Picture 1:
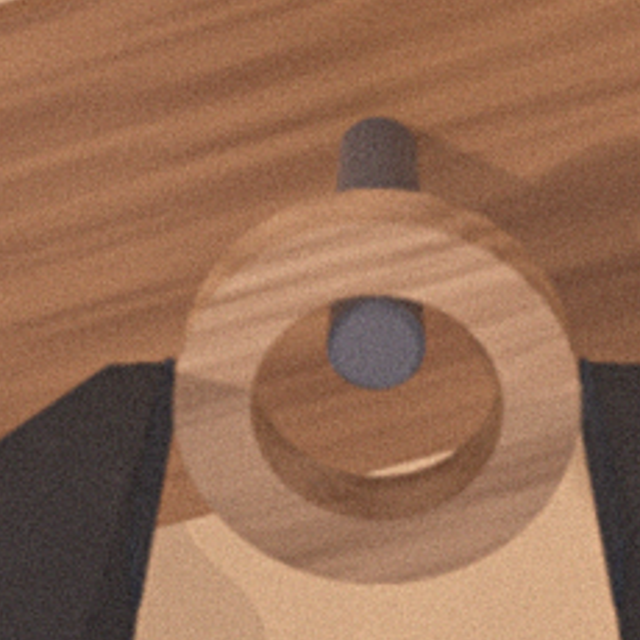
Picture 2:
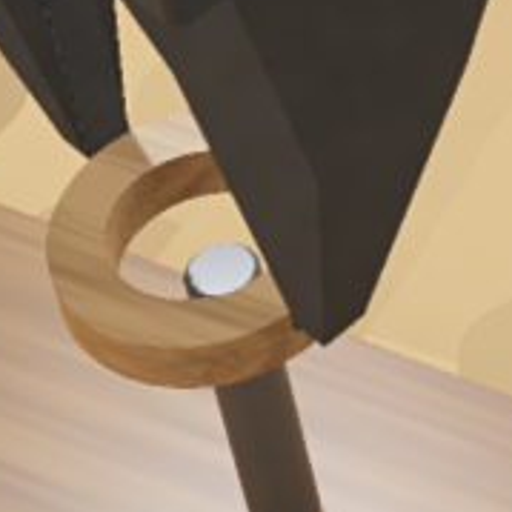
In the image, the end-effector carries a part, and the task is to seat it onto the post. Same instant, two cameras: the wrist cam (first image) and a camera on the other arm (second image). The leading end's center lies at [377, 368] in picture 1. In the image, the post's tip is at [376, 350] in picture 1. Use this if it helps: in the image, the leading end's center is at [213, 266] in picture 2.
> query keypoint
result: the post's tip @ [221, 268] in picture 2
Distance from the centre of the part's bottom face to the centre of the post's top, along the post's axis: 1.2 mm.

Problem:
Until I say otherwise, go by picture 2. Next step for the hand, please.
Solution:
It's lined up and straight, so push it straight on.
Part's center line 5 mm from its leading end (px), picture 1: [377, 401]
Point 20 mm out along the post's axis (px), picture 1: [374, 494]
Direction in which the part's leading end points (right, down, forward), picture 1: [0.01, -0.34, 0.94]
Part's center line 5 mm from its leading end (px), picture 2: [203, 231]
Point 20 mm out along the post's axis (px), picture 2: [183, 126]
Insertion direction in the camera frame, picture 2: [0.05, 0.73, 0.68]
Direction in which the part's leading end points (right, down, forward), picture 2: [0.05, 0.74, 0.67]
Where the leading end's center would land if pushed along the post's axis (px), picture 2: [215, 274]
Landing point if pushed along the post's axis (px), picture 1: [377, 360]
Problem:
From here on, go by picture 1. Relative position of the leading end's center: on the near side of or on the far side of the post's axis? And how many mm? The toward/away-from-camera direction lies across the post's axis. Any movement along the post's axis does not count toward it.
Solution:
0.8 mm to the far side
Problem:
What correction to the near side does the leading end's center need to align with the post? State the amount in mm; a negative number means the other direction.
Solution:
+0.8
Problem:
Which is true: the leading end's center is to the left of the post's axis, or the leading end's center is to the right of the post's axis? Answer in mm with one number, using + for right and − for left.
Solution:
+0.1
